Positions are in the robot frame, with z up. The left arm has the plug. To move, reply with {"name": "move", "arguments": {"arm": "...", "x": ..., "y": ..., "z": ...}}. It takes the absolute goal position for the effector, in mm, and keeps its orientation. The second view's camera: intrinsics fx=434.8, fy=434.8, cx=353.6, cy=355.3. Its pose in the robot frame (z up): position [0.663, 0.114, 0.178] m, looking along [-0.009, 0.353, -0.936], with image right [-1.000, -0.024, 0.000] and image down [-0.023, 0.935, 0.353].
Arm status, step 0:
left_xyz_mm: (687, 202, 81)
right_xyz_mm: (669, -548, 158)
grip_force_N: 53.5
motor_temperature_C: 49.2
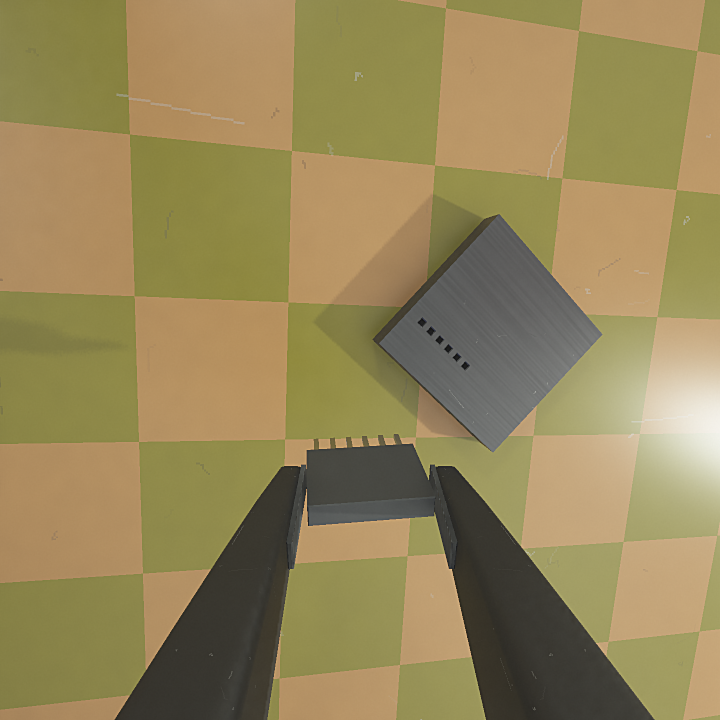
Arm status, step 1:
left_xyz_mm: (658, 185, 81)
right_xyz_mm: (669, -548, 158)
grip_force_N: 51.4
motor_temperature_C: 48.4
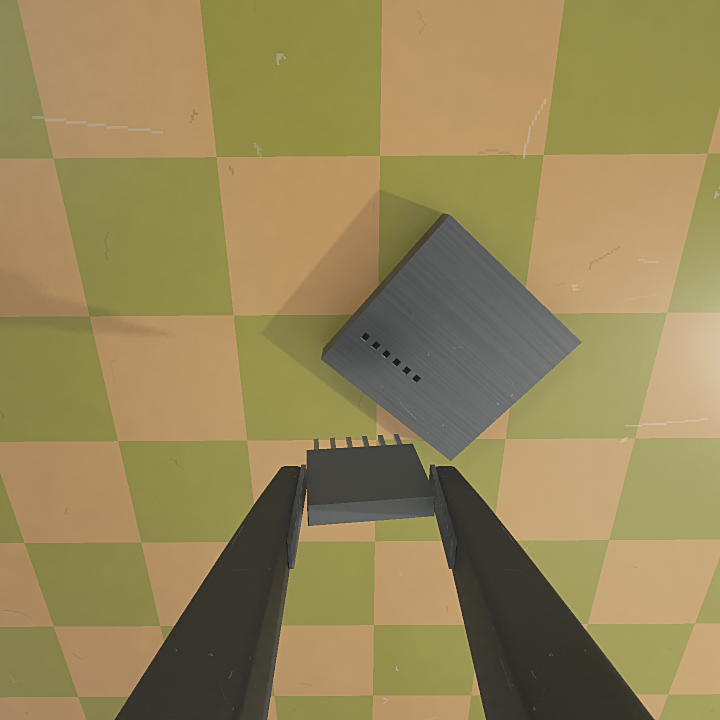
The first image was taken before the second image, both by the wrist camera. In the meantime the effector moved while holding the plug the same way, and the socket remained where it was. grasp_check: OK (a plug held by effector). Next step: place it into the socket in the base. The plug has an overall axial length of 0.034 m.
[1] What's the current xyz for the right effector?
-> (669, -548, 158)
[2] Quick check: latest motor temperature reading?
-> 48.4 C
